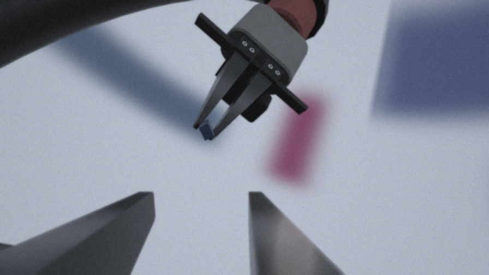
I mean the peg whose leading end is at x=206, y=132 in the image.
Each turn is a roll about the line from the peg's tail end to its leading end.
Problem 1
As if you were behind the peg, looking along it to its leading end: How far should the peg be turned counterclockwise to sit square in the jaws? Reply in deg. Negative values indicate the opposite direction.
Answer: -26
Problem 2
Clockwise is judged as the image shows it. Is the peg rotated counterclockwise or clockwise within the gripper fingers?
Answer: clockwise
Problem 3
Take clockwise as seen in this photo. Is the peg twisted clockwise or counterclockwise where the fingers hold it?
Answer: clockwise
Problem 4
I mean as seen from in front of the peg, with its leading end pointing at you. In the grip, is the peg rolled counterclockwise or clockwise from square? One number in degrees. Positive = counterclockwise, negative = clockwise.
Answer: -26
